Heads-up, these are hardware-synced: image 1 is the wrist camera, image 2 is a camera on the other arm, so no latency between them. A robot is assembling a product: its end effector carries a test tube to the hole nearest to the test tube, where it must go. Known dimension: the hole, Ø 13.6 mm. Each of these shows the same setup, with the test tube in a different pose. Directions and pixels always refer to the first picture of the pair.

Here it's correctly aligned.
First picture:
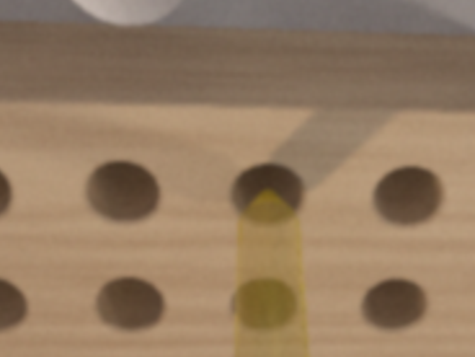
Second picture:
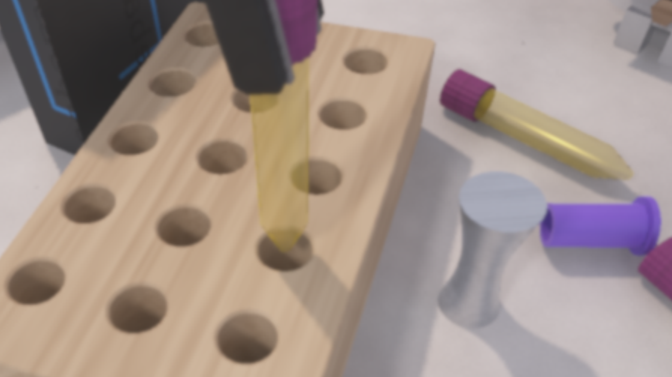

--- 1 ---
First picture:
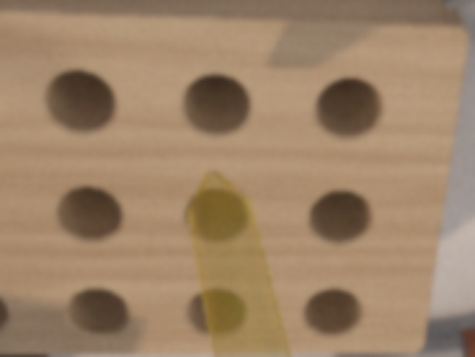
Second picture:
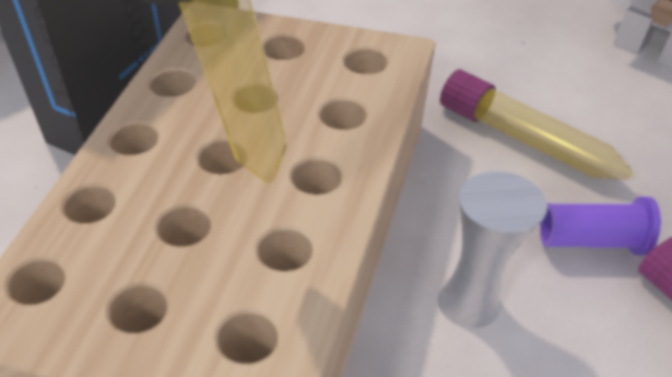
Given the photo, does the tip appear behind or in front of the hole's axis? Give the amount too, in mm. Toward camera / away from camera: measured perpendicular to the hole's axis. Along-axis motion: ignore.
behind, 3.1 mm
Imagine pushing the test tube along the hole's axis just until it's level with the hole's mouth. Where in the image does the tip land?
(215, 119)
